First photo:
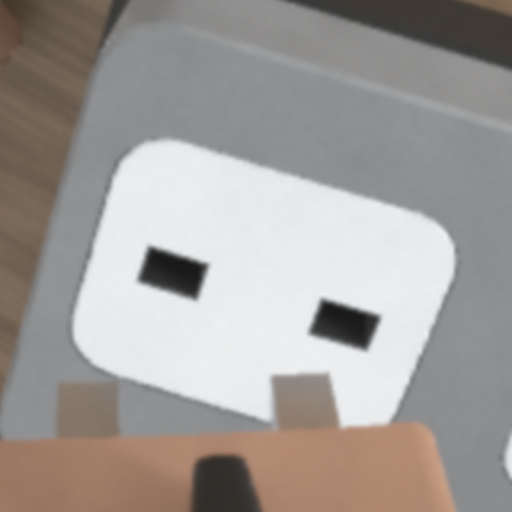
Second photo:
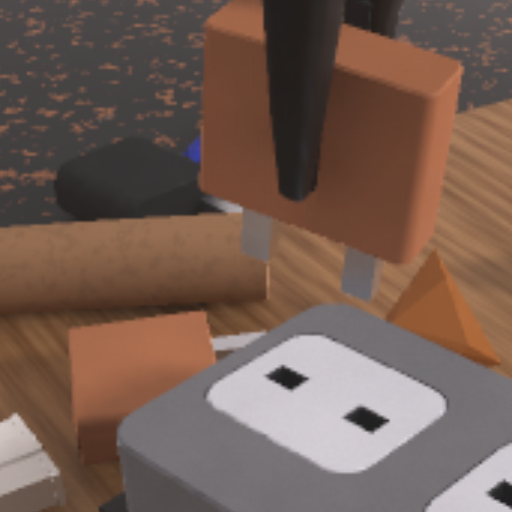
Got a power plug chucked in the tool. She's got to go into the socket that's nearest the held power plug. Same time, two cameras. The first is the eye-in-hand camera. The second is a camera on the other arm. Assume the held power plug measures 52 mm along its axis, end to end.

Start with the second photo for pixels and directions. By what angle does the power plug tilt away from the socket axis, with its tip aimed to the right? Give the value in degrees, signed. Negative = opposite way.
-7
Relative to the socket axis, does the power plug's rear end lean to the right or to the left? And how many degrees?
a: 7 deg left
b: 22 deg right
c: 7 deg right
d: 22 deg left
c
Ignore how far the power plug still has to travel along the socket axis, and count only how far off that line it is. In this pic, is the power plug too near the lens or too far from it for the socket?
Too far
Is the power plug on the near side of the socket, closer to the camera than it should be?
No
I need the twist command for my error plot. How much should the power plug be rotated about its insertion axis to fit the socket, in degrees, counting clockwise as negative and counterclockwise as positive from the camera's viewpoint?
-16°
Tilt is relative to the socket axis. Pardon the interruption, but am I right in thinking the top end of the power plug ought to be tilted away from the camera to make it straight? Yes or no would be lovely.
Yes
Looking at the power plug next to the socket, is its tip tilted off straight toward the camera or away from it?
Its tip is tilted off away from the camera.
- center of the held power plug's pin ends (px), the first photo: (194, 390)
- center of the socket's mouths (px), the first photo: (258, 299)
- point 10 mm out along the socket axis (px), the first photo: (251, 341)
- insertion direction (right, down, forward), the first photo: [0.15, -0.25, 0.96]
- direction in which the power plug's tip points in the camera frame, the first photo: [-0.03, -0.34, 0.94]
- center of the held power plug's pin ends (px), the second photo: (308, 273)
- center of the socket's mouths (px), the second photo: (325, 397)
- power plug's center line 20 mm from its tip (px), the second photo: (317, 190)
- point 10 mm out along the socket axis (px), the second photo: (324, 357)
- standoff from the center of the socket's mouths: 26.4 mm
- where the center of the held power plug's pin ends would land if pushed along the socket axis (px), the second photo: (313, 383)
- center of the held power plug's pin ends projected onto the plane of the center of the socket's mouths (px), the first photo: (221, 273)
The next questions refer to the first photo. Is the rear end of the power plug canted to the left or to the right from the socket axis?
right
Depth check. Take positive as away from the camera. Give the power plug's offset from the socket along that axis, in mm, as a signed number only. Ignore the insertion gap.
-2.6
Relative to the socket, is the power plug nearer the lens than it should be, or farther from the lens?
Nearer
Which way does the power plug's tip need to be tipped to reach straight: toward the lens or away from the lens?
Away from the lens, by 3°.
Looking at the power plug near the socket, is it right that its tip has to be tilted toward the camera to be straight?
No
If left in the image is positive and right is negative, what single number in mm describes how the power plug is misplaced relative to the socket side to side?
+5.1 mm
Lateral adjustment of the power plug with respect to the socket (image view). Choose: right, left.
Right
